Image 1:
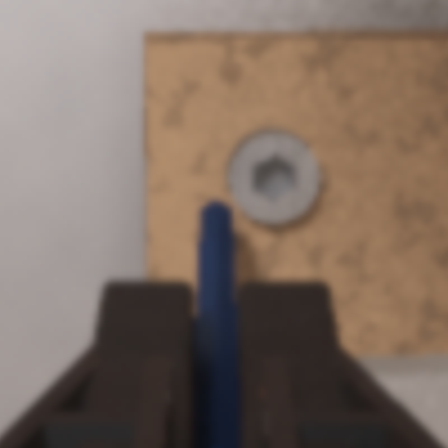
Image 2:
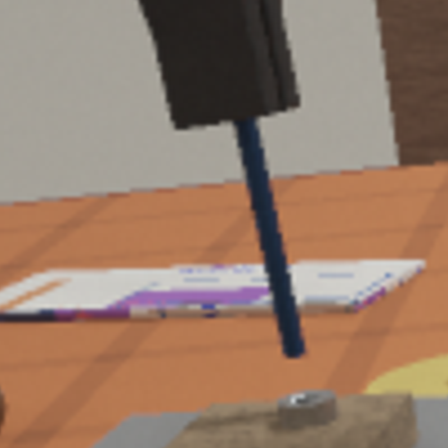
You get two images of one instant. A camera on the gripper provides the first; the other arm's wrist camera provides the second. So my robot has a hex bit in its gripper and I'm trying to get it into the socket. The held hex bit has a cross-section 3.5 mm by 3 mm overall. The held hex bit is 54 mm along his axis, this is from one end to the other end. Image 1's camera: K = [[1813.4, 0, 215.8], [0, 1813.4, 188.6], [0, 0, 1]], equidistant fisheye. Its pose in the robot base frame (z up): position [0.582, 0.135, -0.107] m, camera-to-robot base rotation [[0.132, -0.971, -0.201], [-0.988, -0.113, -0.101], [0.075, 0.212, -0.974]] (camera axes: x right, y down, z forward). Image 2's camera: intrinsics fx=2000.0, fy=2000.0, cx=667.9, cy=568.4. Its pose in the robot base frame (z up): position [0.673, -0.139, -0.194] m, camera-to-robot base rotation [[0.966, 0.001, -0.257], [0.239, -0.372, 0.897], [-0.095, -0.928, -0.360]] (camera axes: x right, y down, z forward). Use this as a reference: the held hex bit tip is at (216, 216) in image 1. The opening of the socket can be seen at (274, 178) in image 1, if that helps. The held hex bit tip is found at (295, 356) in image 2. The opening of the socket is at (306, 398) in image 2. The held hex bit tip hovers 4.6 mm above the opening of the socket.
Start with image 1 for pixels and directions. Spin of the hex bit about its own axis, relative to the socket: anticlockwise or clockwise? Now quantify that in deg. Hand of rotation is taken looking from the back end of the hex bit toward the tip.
Can't tell exactly from this view: somewhere between 22 deg clockwise and 6 deg anticlockwise. I'd look again from closer, or from another side.
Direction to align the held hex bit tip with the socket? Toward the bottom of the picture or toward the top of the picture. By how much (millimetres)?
up, 2 mm
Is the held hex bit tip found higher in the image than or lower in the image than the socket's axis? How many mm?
lower, 2 mm
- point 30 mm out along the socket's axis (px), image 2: (270, 187)
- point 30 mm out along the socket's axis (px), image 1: (316, 260)
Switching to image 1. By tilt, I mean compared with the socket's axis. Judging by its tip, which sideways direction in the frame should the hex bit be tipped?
Left
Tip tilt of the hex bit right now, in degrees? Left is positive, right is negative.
-4°
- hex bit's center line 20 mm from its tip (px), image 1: (216, 292)
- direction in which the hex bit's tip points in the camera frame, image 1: [0.00, -0.28, 0.96]
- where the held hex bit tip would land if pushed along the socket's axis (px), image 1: (212, 205)
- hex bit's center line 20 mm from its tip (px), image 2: (265, 218)
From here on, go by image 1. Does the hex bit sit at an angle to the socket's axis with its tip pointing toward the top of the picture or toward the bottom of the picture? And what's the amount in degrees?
up, 4 deg
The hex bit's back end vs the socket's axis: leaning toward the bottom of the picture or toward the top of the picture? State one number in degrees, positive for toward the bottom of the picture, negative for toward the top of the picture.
+4
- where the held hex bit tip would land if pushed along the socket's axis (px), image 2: (300, 387)
